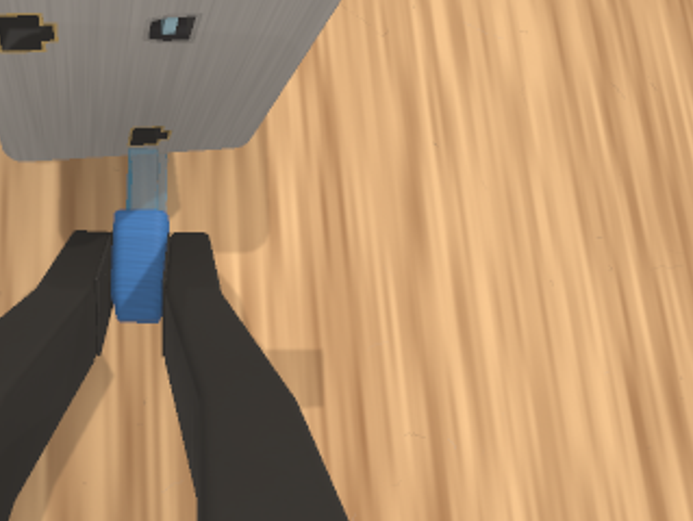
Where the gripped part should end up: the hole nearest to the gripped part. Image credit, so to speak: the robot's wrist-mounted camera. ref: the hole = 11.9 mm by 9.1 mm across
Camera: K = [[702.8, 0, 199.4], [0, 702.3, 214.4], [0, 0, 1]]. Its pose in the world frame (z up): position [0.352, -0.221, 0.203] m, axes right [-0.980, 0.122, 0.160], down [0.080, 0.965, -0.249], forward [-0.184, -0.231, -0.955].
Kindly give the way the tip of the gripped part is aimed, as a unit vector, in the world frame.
[-0.14, -0.99, 0.02]
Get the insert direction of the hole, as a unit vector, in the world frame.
[0.00, -1.00, 0.00]
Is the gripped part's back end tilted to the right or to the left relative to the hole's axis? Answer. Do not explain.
Left
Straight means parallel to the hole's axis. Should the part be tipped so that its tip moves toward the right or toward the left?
Its tip should move toward the left.
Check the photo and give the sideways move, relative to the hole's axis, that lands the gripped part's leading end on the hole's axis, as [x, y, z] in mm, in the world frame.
[-0.9, 0.0, -2.1]
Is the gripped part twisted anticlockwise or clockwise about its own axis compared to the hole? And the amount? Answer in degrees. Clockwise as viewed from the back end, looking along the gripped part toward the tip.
9° anticlockwise
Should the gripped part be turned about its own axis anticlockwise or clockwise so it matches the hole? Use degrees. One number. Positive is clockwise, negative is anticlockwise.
9
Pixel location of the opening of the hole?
[145, 136]
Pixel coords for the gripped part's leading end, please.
[144, 155]
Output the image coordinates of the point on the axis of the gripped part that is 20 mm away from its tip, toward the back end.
[141, 237]
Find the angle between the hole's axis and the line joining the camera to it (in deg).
70
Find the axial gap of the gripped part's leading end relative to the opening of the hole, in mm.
5.6
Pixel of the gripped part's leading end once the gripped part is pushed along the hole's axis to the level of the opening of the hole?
[142, 133]
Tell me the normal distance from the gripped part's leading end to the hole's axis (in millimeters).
2.3
